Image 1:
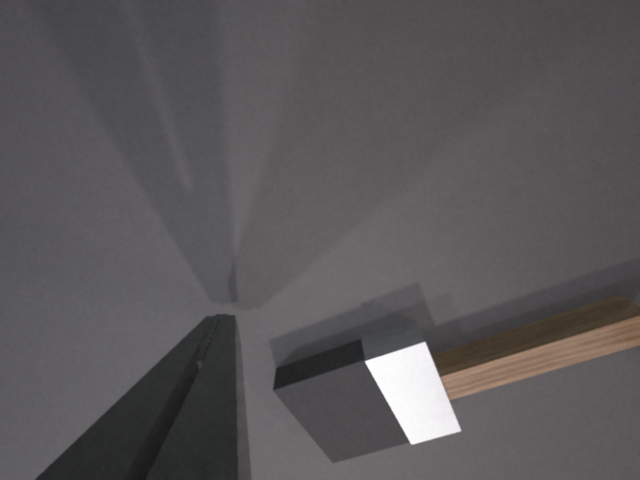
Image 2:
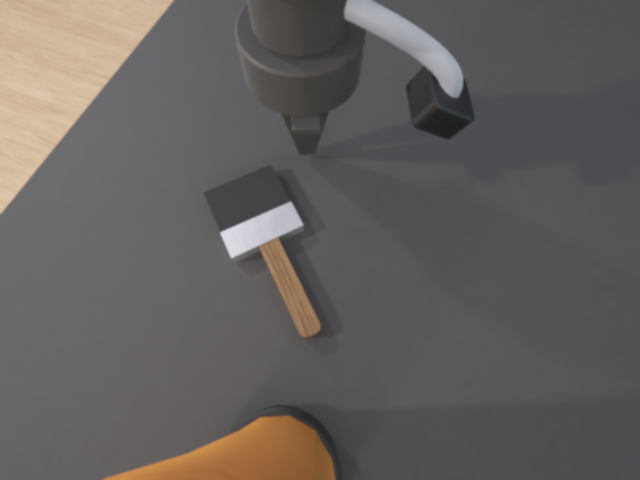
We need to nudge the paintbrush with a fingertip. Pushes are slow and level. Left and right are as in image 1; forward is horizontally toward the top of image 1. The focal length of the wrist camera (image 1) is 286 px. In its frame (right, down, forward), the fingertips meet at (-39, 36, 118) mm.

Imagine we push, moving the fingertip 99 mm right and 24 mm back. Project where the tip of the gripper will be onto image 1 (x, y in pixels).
(451, 363)

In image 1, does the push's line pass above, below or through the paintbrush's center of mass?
Above it

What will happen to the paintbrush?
It slides, and turns clockwise by about 25° (seen from above).

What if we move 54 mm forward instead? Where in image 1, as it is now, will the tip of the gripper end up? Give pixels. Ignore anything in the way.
(200, 202)
